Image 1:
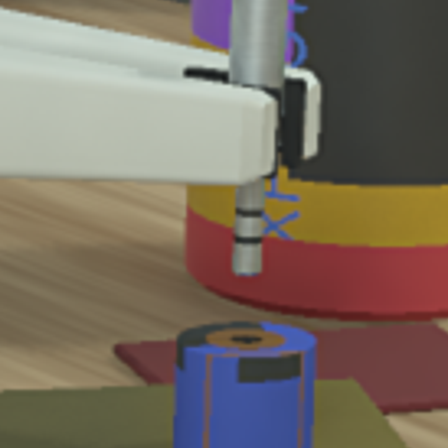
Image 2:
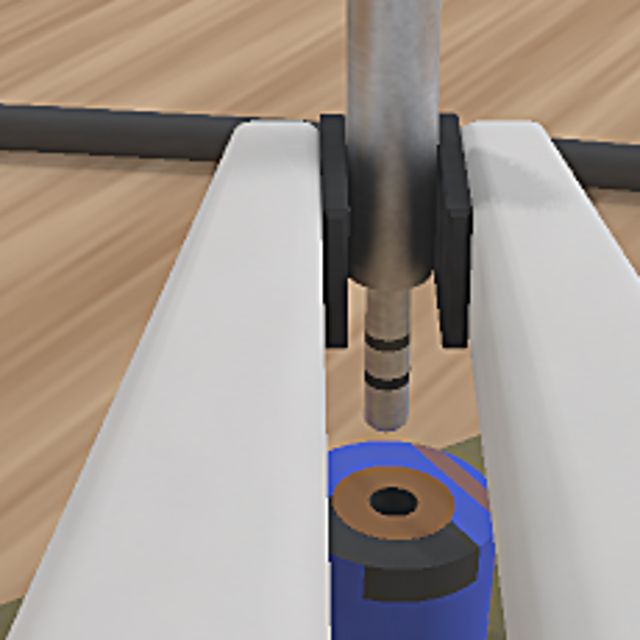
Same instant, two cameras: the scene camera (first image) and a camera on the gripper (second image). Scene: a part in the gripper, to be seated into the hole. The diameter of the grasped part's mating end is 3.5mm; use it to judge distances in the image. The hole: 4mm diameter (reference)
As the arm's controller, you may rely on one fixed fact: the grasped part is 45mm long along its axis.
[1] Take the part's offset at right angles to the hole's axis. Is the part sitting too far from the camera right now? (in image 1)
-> Yes
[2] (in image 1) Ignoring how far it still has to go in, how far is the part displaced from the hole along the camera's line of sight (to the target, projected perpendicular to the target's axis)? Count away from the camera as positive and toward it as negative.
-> +1.3 mm
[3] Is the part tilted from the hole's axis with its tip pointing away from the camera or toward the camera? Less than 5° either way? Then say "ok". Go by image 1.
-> ok
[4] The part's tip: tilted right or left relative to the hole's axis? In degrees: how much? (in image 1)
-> Left, 1°
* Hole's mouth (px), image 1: [246, 339]
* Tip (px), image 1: [246, 274]
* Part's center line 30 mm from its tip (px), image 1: [258, 39]
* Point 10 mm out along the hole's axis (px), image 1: [249, 262]
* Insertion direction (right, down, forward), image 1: [-0.07, 0.98, 0.21]
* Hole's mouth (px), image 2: [393, 502]
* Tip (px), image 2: [385, 423]
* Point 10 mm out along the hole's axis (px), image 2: [401, 397]
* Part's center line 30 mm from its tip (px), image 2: [392, 75]
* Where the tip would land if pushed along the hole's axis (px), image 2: [379, 507]
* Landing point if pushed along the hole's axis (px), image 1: [244, 336]
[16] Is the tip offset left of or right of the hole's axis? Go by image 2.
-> Left
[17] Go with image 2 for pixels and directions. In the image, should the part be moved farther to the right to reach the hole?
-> Yes
